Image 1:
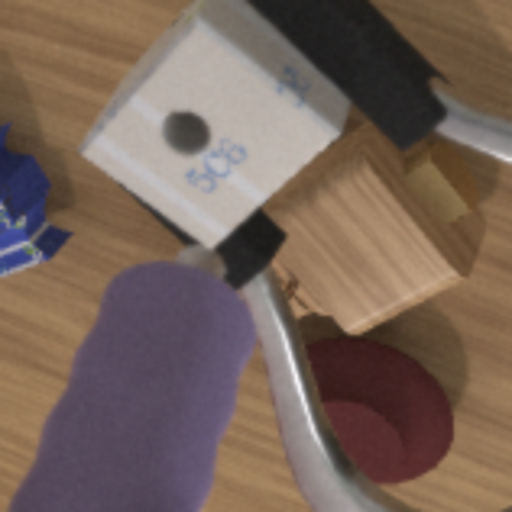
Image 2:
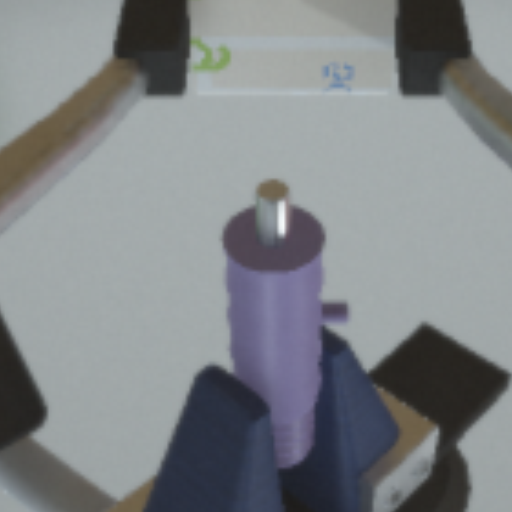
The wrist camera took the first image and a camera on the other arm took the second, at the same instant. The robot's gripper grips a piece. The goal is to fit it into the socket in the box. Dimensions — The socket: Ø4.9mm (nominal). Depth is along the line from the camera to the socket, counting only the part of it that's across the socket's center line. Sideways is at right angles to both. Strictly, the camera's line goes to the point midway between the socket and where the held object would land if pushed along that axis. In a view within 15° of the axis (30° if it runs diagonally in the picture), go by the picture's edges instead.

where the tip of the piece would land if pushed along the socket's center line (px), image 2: (270,72)
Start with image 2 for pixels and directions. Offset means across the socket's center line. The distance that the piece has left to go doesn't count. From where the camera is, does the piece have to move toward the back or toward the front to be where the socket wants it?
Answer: back
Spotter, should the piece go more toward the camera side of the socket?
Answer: No
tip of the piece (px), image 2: (272,189)
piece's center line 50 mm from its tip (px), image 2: (277,431)
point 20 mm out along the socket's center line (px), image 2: (294,177)
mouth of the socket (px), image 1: (184,133)
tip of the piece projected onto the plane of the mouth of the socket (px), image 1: (247,154)
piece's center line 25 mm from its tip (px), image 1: (115,490)
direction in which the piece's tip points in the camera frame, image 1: [0.11, -0.75, 0.66]
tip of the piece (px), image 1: (201,263)
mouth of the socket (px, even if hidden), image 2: (294,44)
